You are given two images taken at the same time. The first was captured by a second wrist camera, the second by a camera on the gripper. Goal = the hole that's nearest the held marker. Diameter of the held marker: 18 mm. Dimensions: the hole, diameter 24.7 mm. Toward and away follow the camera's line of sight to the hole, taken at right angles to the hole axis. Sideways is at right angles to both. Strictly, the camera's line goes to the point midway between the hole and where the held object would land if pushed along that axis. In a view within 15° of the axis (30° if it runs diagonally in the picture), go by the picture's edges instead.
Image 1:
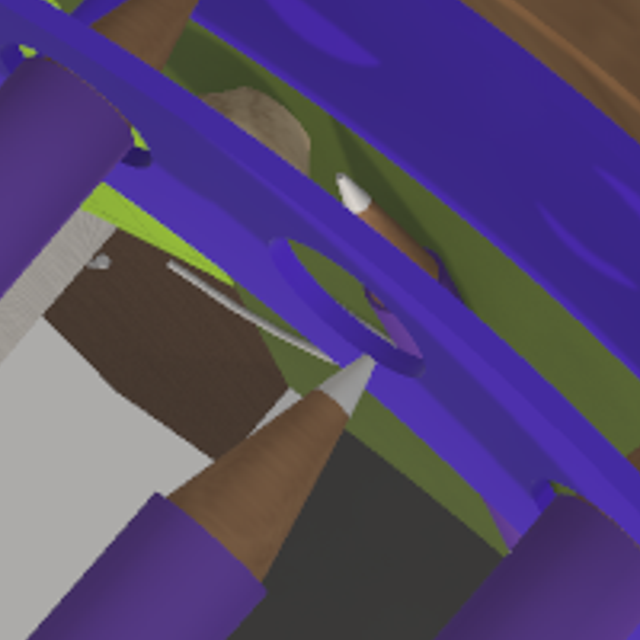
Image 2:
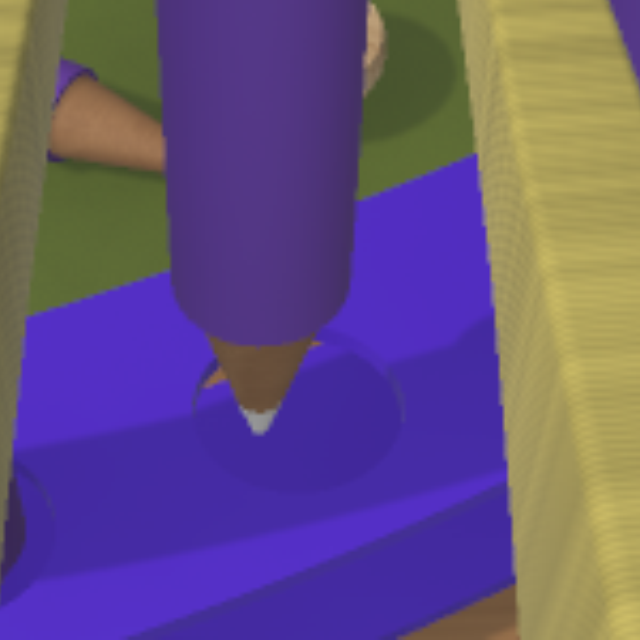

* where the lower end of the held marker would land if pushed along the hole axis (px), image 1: (389, 336)
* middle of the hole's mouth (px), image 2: (298, 406)
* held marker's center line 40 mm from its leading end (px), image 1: (160, 600)
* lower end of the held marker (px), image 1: (370, 359)
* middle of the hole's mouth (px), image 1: (346, 308)
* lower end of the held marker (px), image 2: (259, 427)
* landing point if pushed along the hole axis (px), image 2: (259, 444)
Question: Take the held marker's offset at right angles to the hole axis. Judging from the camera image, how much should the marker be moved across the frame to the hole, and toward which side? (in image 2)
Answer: 4.3 mm toward the right
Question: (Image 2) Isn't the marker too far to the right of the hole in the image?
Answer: No
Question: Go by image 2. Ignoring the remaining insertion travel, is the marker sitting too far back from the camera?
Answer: No.
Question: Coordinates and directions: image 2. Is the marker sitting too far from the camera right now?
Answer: No
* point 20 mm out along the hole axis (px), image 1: (247, 423)
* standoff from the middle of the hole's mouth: 4.0 mm
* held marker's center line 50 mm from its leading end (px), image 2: (261, 154)
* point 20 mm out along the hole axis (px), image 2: (301, 313)
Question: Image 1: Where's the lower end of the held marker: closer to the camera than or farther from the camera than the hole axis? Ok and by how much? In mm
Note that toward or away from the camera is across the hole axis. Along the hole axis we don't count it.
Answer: closer, 3.4 mm
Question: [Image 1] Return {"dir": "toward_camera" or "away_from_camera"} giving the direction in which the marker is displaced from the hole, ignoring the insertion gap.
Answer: {"dir": "toward_camera"}
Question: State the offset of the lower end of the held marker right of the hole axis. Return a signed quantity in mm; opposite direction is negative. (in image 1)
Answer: 6.1
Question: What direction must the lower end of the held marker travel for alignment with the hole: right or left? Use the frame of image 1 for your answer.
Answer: left
